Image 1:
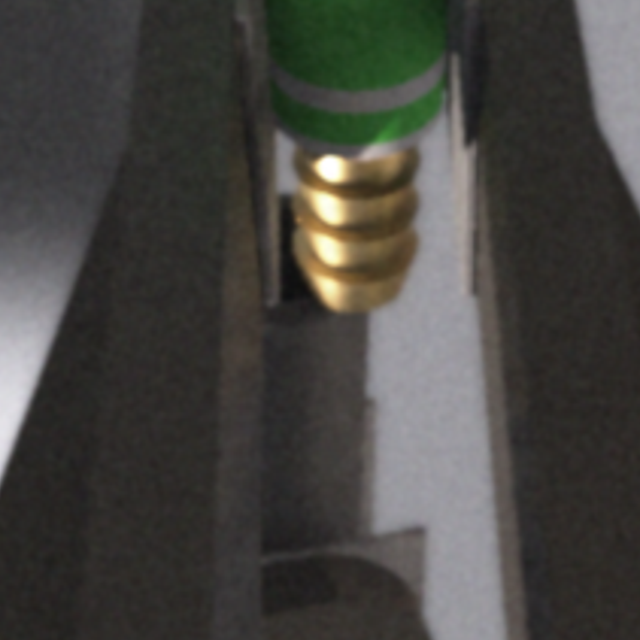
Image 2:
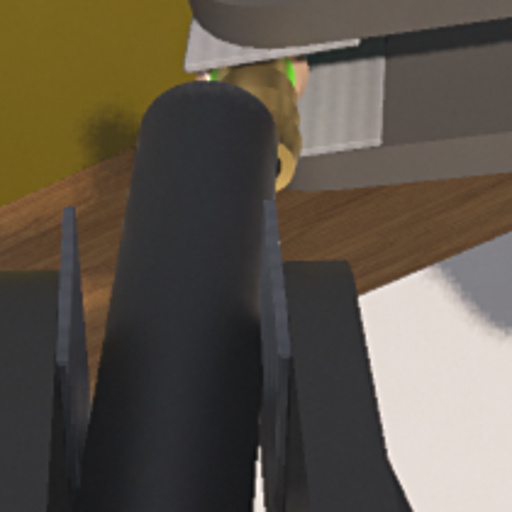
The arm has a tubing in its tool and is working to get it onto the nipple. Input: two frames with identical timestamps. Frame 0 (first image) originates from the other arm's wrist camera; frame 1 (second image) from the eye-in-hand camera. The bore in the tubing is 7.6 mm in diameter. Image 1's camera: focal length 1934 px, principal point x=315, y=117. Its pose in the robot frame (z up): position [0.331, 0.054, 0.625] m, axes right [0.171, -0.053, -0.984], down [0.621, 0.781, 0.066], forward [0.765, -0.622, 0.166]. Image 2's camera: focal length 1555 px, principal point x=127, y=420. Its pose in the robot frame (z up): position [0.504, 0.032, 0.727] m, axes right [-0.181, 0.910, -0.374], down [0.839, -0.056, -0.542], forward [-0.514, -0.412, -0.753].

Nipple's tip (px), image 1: x=356, y=279
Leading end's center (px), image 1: x=282, y=253
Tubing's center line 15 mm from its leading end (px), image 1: x=282, y=412
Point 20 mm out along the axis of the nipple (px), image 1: x=357, y=509
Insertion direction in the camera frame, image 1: [-0.02, -0.79, -0.61]
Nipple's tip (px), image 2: x=259, y=167
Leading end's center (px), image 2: x=208, y=137
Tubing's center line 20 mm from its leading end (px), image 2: x=188, y=309
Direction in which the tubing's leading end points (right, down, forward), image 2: [0.11, -0.71, 0.69]
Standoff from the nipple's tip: 1 mm
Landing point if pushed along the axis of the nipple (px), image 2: x=208, y=132
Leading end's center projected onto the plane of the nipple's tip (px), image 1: x=282, y=245

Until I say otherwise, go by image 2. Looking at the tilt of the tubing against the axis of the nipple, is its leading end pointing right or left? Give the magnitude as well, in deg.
5.3° right

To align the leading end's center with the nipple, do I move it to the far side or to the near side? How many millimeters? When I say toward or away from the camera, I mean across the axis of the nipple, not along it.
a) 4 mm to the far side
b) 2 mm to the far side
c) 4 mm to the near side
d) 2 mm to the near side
a

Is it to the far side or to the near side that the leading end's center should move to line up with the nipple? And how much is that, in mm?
4 mm to the far side

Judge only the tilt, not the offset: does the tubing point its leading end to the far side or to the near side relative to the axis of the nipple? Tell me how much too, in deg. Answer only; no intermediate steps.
0.6° to the far side

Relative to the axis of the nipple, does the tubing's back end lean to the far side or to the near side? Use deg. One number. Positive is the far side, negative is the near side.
-0.6

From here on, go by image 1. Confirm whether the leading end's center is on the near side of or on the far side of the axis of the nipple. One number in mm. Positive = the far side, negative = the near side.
3

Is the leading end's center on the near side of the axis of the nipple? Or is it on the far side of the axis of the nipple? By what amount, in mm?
3 mm to the far side

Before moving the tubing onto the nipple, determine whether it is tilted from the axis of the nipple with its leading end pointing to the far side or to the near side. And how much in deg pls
5.1° to the near side

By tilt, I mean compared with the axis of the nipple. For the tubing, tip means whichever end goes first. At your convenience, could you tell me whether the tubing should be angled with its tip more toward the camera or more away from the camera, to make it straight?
Away
